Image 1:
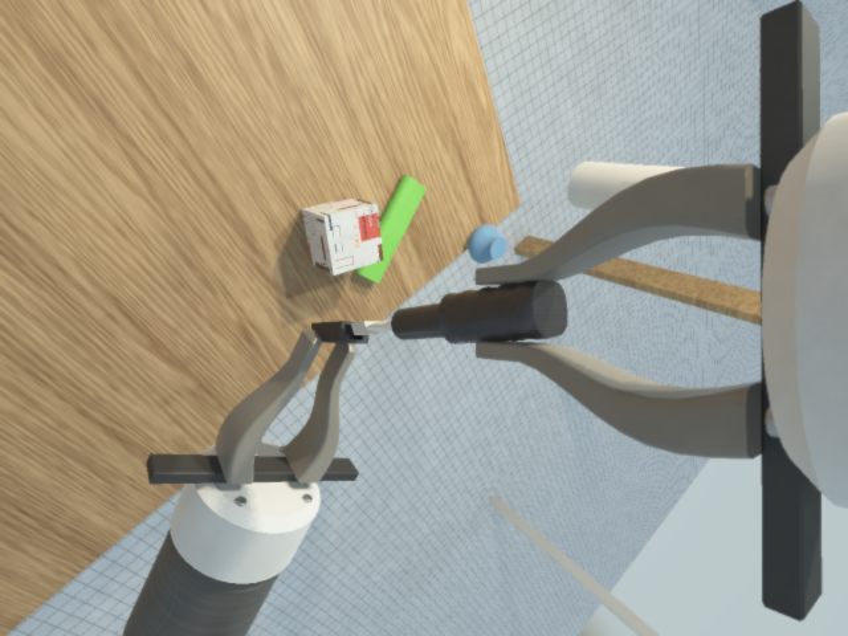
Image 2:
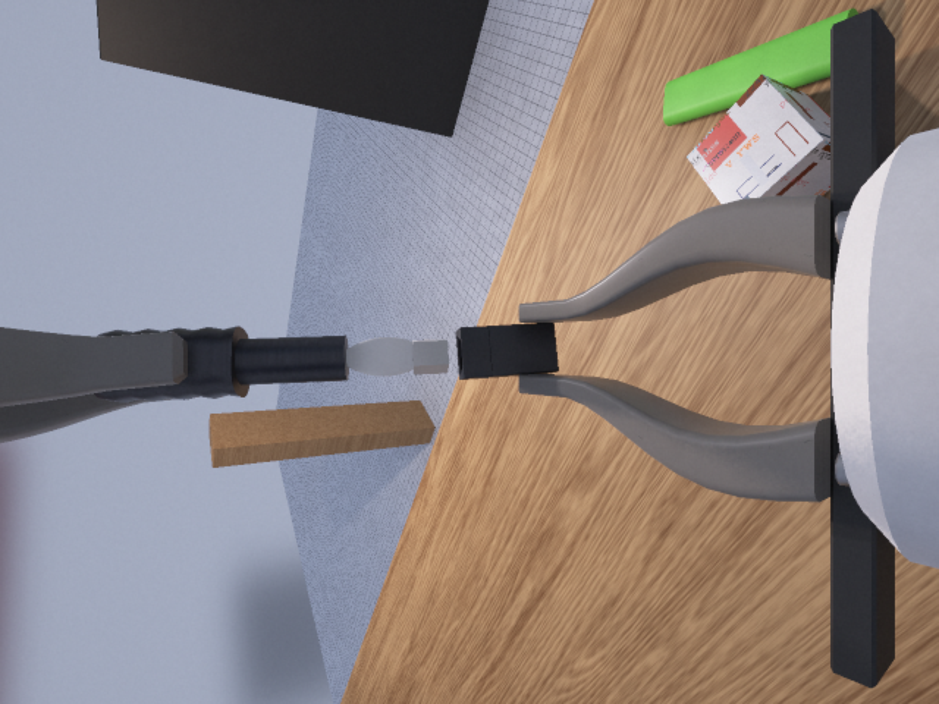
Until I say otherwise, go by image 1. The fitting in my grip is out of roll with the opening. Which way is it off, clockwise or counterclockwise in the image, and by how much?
Counterclockwise, by 7°.

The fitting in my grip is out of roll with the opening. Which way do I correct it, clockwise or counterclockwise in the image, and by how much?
Clockwise, by 7°.

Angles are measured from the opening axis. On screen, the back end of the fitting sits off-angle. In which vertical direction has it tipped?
Up

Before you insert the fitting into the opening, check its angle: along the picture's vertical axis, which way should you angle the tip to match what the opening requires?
Up

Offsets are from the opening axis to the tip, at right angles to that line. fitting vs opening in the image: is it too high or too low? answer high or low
high

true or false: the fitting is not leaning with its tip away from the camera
true

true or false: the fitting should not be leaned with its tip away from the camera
false
